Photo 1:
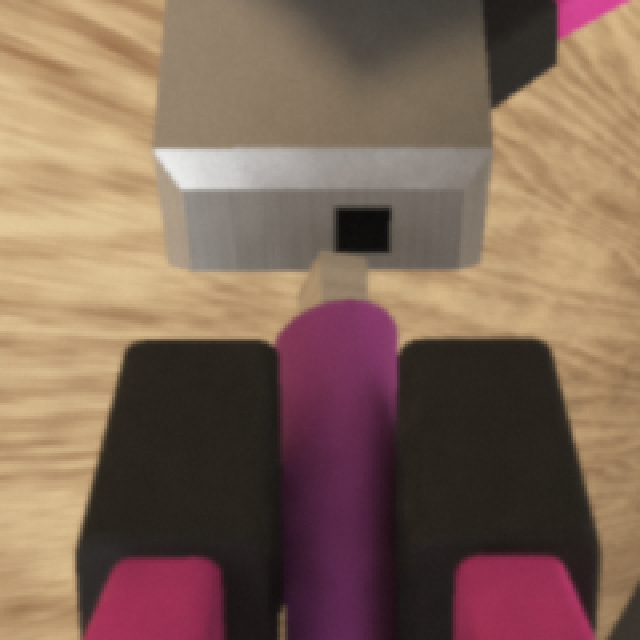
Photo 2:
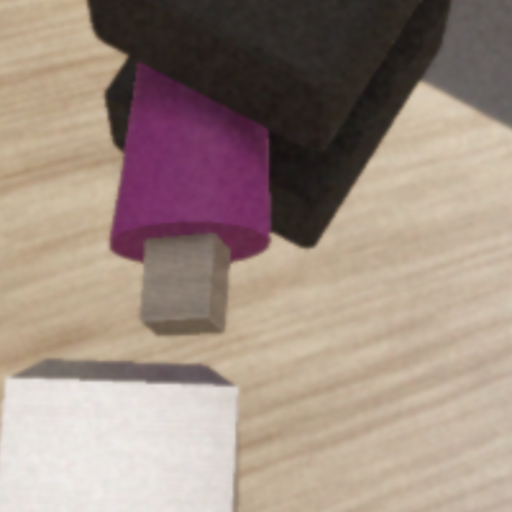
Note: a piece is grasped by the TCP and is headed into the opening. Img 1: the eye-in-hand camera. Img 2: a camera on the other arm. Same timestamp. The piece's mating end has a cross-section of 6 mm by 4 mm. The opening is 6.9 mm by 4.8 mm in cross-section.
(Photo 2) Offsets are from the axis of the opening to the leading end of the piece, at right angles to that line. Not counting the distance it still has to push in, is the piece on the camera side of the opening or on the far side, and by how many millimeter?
On the far side, 2.4 mm.
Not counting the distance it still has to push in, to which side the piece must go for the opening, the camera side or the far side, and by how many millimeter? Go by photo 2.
To the camera side, 2.4 mm.
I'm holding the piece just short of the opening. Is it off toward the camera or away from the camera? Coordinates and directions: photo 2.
It's off away from the camera.
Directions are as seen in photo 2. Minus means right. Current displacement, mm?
-3.4 mm
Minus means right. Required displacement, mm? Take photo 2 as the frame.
3.4 mm
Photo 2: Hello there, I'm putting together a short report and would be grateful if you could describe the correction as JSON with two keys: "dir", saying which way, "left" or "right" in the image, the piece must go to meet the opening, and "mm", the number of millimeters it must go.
{"dir": "left", "mm": 3.4}
